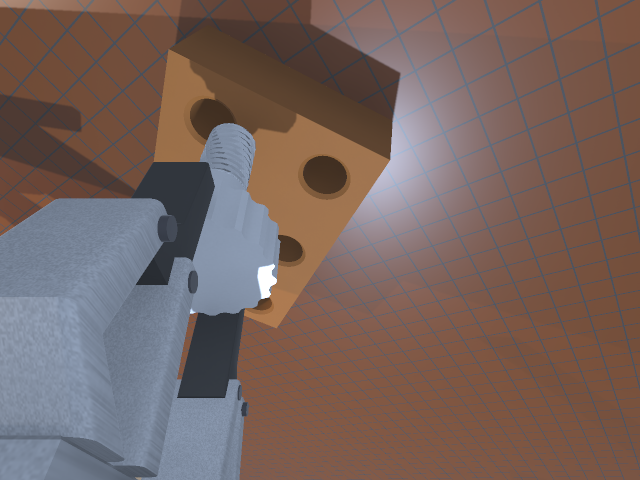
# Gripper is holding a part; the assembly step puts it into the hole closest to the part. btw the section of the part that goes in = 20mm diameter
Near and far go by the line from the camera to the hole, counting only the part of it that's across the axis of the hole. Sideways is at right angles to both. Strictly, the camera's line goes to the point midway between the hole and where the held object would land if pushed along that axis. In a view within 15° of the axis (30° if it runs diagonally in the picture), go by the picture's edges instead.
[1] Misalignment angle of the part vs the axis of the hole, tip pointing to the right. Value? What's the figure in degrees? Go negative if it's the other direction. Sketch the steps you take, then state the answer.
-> Tip at [232, 143]
50 mm back along its center line: [208, 227]
If it were straight, that would be at [180, 215]
The difference has a component of 29.7 px to the right
At about 3.17 px/mm, that's 29.7 / 3.17 = 9.4 mm
Its tail end leans asin(9.4 / 50) = 11° that way, so its tip points to the left
So: -11
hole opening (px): [210, 123]
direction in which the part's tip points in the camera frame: [0.00, -0.74, 0.68]
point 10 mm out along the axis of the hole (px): [201, 134]
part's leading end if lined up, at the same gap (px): [200, 135]
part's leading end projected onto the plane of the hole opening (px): [241, 130]
